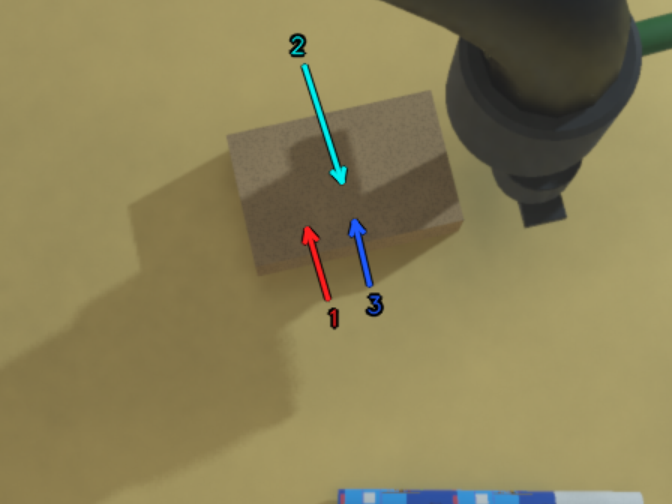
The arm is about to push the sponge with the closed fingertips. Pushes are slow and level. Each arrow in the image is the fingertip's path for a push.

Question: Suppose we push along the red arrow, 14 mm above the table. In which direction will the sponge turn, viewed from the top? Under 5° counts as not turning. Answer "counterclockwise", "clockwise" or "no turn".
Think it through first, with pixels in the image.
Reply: The push goes from [327, 298] to [307, 229].
In the image, it goes mostly up.
The center of mass is at [343, 183].
The push's line passes left of the center of mass.
Pushing up, left of the center of mass, turns it clockwise.
Answer: clockwise
